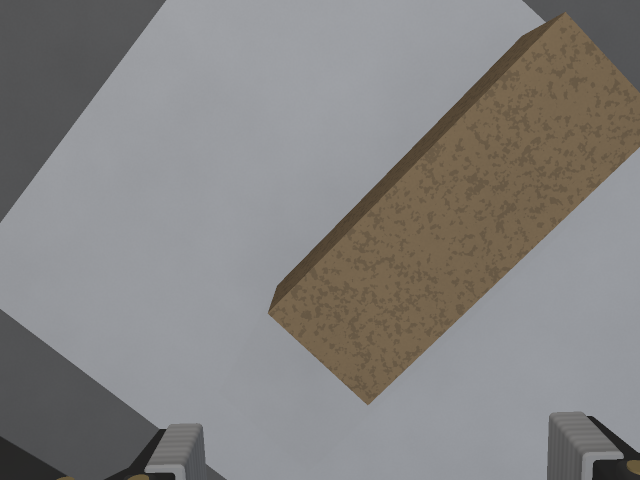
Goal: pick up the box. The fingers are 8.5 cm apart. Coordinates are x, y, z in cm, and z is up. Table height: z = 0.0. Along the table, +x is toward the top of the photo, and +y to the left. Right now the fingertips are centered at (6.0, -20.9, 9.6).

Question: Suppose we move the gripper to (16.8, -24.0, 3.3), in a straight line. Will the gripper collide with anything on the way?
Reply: Yes

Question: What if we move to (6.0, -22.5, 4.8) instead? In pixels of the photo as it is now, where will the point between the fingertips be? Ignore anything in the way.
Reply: (411, 382)
